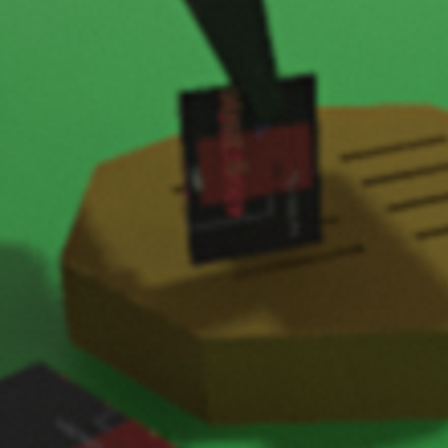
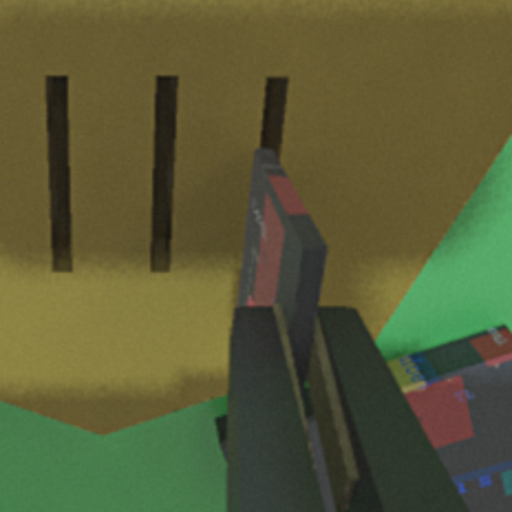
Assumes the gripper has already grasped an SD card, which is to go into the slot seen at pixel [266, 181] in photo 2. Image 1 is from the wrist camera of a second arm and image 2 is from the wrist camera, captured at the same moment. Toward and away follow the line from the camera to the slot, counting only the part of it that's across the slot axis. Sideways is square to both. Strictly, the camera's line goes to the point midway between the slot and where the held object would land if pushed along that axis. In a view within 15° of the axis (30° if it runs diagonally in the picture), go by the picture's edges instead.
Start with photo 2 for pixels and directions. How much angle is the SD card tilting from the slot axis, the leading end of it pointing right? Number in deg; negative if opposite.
1

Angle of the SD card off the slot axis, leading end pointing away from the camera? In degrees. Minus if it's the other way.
1

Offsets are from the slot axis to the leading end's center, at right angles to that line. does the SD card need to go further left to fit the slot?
no

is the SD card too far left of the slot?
yes

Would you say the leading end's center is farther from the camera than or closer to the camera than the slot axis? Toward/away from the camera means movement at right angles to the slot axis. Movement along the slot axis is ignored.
Farther

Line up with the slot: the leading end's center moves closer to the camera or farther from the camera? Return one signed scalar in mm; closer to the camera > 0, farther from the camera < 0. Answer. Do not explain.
5.7

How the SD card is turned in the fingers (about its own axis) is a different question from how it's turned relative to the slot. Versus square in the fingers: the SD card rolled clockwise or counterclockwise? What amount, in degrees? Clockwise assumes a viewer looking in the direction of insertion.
Clockwise, 1°

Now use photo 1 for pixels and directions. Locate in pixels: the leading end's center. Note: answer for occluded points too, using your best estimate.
(257, 253)

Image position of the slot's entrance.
(299, 261)

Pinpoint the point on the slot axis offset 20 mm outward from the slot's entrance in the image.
(294, 159)

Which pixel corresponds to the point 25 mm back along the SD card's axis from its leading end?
(249, 121)

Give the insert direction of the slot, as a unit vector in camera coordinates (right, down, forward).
[0.00, 0.90, 0.43]

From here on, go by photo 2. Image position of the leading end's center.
(252, 245)

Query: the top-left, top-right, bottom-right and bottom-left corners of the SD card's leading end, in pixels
(254, 148), (272, 148), (250, 331), (234, 331)

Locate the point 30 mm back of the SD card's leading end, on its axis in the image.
(292, 363)

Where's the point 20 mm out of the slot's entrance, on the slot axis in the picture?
(298, 242)

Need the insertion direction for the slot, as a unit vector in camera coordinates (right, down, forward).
[0.00, -0.51, 0.86]

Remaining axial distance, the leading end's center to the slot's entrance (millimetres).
2.6 mm

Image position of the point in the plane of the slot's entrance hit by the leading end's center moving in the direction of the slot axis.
(249, 237)

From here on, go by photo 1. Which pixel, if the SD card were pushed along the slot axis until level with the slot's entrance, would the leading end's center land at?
(257, 266)
